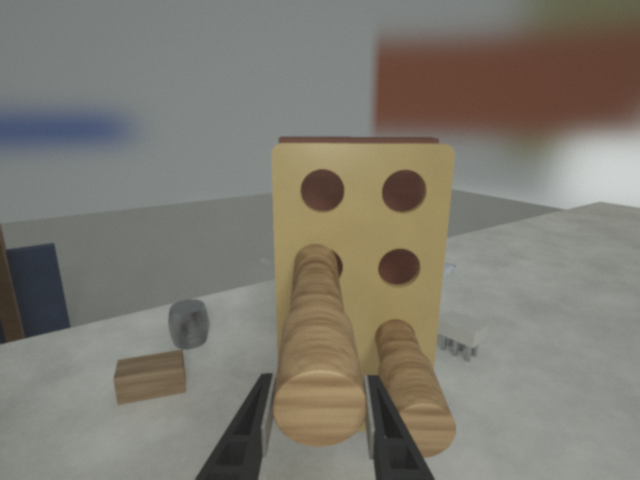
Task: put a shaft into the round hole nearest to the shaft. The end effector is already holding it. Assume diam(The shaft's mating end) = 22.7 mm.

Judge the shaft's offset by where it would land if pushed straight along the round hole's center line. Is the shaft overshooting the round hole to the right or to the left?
left
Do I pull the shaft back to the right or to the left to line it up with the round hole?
right
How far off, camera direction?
3 mm too close to the camera.
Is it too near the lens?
Yes
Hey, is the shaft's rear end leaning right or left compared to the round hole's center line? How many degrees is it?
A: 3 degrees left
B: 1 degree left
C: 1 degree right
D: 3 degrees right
D
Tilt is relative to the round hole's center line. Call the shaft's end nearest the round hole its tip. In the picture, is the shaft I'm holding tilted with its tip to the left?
Yes
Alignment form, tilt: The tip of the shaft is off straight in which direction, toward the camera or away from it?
The tip is off straight by 2° toward the camera.
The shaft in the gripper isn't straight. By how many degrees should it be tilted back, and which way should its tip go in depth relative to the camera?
2°, tip away from the camera
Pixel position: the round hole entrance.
[322, 267]
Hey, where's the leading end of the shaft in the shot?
[315, 263]
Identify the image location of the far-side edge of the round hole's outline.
[320, 286]
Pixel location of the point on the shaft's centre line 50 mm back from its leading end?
[316, 309]
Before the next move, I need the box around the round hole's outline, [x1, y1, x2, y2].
[301, 247, 342, 286]
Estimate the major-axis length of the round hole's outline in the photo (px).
42 px
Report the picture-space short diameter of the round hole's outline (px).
39 px
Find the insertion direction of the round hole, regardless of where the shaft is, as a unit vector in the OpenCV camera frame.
[0.02, -0.29, 0.96]
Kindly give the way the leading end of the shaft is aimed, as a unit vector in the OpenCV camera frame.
[-0.02, -0.33, 0.94]
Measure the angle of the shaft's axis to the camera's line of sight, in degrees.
22 degrees
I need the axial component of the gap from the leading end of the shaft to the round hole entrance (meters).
0.004 m
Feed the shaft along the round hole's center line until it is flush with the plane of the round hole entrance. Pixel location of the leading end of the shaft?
[315, 261]
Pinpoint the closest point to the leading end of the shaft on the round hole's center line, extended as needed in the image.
[321, 270]
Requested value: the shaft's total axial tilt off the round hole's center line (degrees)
3 degrees
